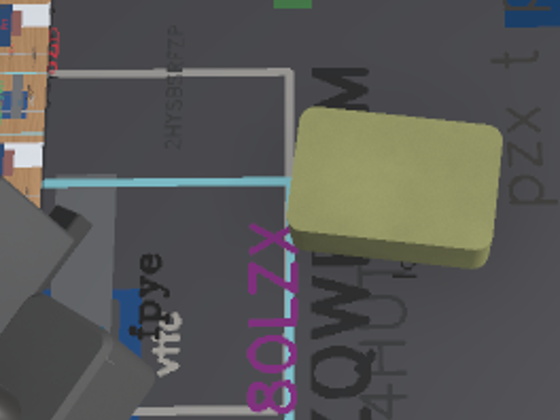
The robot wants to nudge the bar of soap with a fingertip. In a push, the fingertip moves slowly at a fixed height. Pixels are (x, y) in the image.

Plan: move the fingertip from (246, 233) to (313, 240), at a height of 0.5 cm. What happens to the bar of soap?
It slides, and turns counterclockwise by about 5° (seen from above).
